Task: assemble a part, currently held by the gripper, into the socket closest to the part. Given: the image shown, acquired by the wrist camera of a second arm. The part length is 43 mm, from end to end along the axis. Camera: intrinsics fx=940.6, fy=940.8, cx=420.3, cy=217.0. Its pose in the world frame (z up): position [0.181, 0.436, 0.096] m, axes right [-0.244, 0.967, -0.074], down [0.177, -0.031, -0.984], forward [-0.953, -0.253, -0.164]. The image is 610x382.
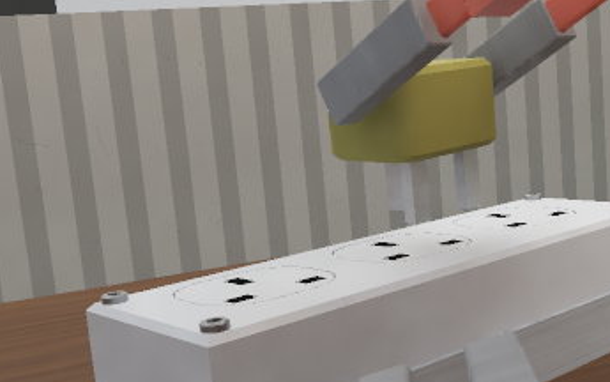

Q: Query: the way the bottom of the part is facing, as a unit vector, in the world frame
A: [-0.04, 0.00, -1.00]
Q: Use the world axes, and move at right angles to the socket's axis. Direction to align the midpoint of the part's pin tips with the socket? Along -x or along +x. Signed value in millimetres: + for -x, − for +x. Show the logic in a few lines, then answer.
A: Move right ≈ -6.4 mm, along [-0.27, 0.96, 0.00]
Move to the far side ≈ 1.7 mm, along [-0.96, -0.27, 0.00]
x: -6.4 × -0.27 + 1.7 × -0.96 = 0.1 mm
Answer: -0.1
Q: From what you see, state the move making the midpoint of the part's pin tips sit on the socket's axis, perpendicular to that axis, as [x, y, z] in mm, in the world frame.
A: [0.0, -6.6, 0.0]
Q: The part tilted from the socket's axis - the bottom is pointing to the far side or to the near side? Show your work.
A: If it were straight, the part would be seen about 81° from end-on
It's seen about 79° from end-on
Its rear end leans 81 - 79 = 2° to the near side, so its bottom points to the far side
Answer: far side
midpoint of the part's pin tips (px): [420, 212]
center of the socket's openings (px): [401, 246]
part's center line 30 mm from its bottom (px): [412, 111]
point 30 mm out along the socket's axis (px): [394, 146]
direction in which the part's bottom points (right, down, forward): [0.08, 0.98, 0.20]
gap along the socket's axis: 10.1 mm
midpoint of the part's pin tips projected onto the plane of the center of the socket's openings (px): [423, 246]
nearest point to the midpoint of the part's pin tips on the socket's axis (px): [399, 213]
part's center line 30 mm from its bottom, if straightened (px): [413, 110]
